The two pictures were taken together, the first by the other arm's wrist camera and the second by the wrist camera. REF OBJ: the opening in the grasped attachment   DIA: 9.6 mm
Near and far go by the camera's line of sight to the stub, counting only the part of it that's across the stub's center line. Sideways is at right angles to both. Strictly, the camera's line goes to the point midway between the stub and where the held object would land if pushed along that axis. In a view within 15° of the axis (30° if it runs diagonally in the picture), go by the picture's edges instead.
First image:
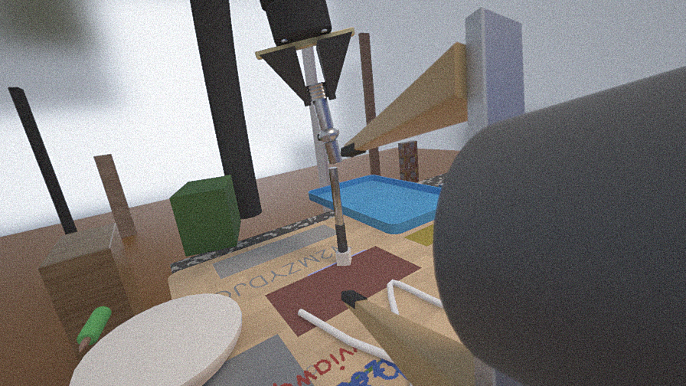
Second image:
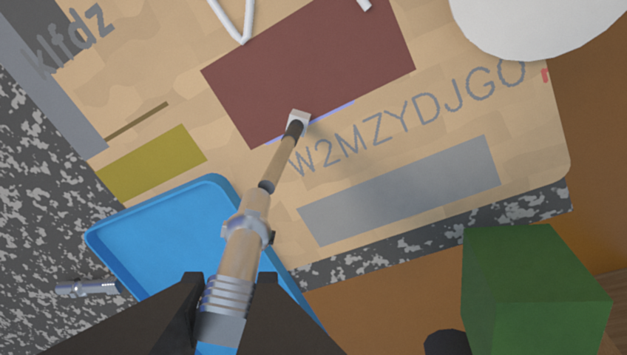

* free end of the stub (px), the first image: (332, 167)
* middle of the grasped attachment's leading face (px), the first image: (335, 162)
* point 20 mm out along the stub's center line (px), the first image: (330, 148)
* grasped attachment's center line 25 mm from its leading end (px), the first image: (329, 138)
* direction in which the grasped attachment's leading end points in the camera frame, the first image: [0.24, 0.92, 0.31]
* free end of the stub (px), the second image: (266, 187)
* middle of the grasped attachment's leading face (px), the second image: (256, 199)
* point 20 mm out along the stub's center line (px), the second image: (255, 209)
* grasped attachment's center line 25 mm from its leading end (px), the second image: (249, 228)
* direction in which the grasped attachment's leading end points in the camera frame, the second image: [0.00, -0.44, 0.90]
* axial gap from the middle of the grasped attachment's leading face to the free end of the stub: 4 mm
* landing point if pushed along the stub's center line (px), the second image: (259, 195)
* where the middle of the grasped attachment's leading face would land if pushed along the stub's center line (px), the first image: (336, 166)

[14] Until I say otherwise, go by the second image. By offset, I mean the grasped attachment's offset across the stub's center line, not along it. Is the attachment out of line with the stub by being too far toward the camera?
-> No

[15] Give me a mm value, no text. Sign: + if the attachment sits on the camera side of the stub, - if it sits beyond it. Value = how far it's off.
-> -6

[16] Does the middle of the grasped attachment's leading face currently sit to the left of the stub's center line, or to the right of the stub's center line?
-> left

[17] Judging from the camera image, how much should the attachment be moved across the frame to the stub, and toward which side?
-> 1 mm toward the right

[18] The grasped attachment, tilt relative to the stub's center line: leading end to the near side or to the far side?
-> far side

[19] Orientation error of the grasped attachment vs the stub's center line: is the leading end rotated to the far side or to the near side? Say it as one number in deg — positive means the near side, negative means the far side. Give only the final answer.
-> -5.3

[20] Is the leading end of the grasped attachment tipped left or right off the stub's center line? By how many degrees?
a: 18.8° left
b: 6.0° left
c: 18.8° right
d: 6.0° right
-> b

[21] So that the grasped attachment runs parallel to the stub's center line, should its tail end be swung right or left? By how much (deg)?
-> 6.0° left
